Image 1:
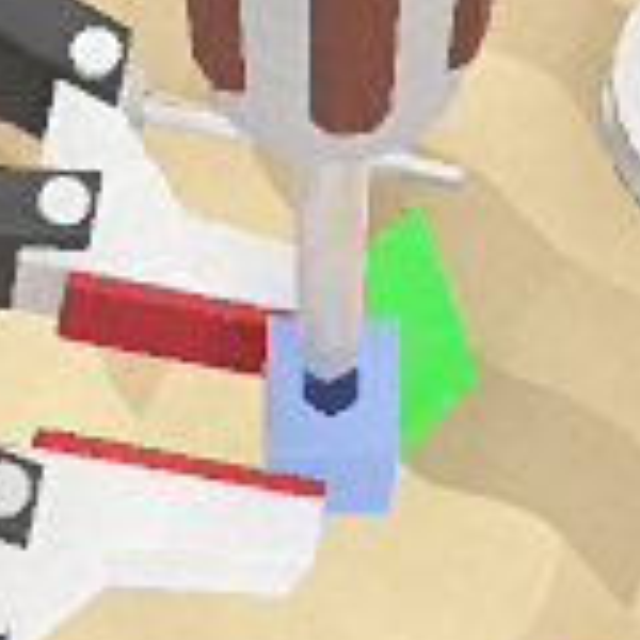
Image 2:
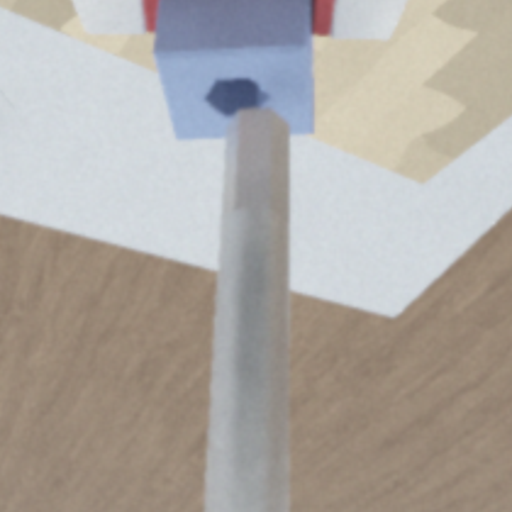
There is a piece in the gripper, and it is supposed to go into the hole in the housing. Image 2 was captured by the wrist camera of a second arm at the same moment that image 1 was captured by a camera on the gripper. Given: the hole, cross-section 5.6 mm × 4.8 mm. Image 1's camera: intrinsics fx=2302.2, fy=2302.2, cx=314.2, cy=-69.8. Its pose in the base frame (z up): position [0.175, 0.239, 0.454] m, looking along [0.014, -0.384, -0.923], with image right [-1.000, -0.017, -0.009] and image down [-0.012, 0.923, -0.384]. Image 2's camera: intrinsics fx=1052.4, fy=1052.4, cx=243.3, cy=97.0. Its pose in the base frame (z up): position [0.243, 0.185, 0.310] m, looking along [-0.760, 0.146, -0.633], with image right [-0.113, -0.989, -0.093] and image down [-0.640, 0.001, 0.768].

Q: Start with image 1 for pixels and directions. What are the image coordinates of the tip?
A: (328, 353)
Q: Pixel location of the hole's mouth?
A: (330, 384)
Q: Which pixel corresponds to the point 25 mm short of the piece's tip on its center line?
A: (329, 264)
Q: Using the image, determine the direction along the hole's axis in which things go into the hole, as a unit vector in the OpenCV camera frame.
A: [0.00, 0.44, 0.90]
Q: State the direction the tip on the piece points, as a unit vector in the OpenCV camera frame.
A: [0.00, 0.44, 0.90]
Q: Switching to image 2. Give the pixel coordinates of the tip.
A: (258, 123)
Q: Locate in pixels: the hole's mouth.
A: (236, 98)
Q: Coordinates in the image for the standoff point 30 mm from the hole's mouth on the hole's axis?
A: (220, 451)
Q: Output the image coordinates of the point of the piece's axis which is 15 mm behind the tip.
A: (253, 286)
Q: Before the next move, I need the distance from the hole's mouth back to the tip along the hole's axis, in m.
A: 0.0029
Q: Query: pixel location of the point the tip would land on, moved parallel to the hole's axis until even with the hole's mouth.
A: (259, 95)
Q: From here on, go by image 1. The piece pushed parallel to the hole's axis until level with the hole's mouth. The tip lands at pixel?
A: (328, 362)
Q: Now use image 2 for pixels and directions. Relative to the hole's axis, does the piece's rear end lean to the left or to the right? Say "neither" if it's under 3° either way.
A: neither
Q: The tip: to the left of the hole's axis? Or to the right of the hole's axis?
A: Right
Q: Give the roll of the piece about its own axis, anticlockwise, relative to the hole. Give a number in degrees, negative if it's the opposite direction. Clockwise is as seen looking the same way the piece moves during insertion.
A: 0
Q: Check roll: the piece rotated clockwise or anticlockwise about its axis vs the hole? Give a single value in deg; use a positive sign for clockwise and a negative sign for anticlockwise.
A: 0
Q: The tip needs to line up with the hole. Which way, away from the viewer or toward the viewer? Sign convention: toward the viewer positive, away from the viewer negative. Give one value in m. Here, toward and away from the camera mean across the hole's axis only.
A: -0.0005
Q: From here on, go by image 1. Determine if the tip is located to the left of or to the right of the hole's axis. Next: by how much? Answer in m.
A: 0.0002 m left
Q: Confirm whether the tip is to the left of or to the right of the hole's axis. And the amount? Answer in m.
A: 0.0002 m left
